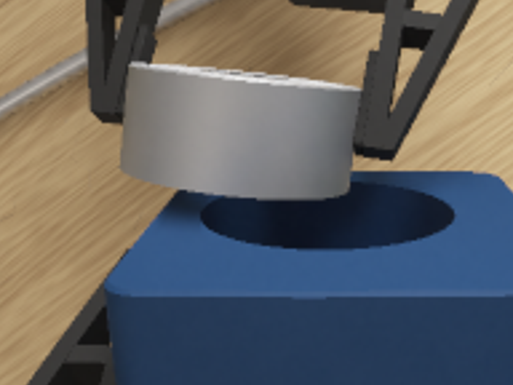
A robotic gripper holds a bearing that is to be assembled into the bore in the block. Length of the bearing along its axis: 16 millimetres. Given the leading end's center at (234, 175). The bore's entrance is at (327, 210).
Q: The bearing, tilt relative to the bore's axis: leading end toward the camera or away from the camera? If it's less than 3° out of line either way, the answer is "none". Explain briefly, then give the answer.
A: If it were straight, the bearing would be seen about 77° from end-on
It's seen about 81° from end-on
Its back end leans 81 - 77 = 4° away from the camera, so its leading end points toward the camera
Answer: toward
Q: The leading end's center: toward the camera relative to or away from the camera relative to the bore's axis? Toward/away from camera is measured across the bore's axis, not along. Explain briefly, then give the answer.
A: Leading end at (234, 175), bore at (327, 210)
Gap along the axis ≈ 2.8 mm
Pushed straight in, it lands at (234, 192)
Its miss has a component of 19.5 px away from the camera
Scale that way ≈ 1.68 px/mm
Offset = 19.5 / 1.68 = 11.6 mm
Answer: away
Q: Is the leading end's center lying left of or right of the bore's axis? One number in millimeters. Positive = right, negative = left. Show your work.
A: Leading end at (234, 175), bore at (327, 210)
Gap along the axis ≈ 2.8 mm
Pushed straight in, it lands at (234, 192)
Its miss has a component of 92.1 px left
Scale that way ≈ 6.67 px/mm
Offset = 92.1 / 6.67 = 13.8 mm
Answer: -13.8
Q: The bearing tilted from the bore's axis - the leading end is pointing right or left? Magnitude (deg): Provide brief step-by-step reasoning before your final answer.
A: Leading end at (234, 175)
10 mm back along its center line: (241, 111)
If it were straight, that would be at (232, 111)
The difference has a component of 8.6 px right
At about 6.48 px/mm, that's 8.6 / 6.48 = 1.3 mm
Its back end leans asin(1.3 / 10) = 7° that way, so its leading end points left
Answer: left, 7°
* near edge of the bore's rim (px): (337, 249)
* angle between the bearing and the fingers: 24°
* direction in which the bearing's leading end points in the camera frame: [-0.13, 0.97, 0.22]
